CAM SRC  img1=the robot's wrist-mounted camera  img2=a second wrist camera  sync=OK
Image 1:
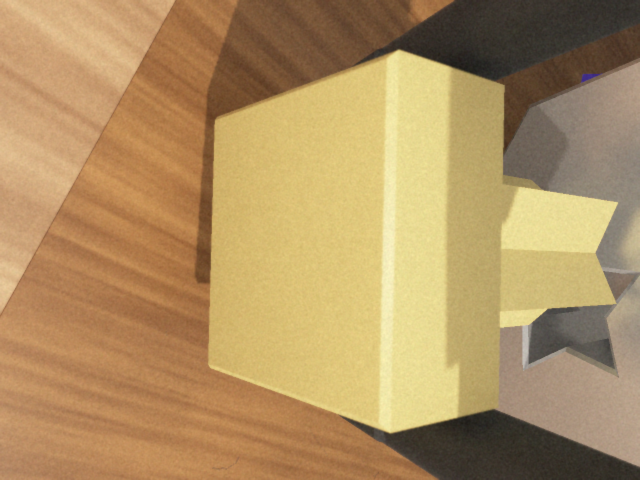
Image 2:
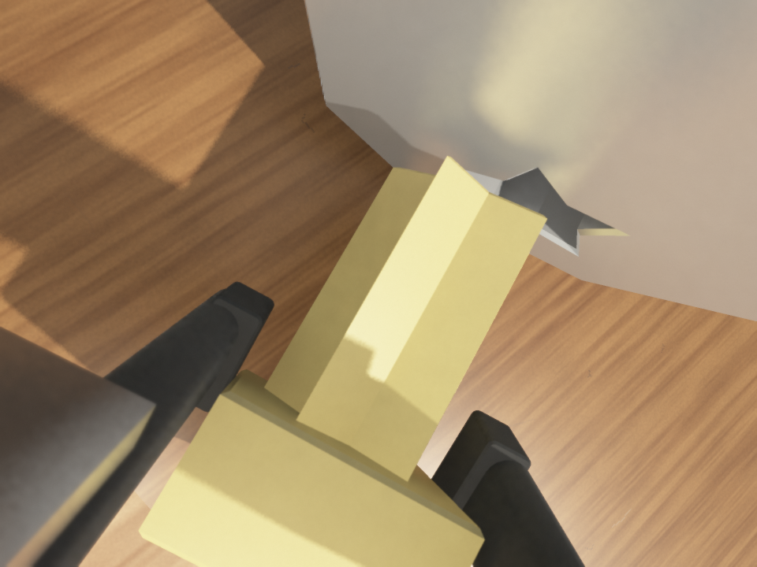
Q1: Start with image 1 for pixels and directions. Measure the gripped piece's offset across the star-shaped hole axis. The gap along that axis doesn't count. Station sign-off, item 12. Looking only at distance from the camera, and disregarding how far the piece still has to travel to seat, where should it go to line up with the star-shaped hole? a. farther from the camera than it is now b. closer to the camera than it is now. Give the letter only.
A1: a
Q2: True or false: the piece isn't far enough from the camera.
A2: True
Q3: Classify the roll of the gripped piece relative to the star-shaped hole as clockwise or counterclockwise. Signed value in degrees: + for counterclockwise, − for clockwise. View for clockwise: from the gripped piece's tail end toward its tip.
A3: 12
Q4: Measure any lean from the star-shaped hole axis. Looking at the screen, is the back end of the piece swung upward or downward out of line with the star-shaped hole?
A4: upward
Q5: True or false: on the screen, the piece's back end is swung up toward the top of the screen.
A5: True
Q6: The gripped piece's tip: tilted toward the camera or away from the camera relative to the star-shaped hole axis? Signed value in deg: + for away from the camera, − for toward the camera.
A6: 1
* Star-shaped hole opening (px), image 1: (560, 304)
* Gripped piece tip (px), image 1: (553, 252)
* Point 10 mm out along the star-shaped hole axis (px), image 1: (537, 307)
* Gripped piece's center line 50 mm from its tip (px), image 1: (404, 246)
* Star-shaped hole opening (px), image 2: (532, 210)
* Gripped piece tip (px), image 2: (472, 202)
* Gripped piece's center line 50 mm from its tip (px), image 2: (352, 418)
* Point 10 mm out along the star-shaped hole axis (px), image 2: (512, 251)
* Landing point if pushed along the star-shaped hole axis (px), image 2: (484, 178)
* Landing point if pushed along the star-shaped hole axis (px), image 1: (566, 252)
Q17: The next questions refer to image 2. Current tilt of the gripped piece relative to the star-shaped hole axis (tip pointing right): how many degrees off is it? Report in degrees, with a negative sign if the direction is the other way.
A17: 2
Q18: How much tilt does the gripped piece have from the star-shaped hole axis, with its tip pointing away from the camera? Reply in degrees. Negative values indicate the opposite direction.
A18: 1
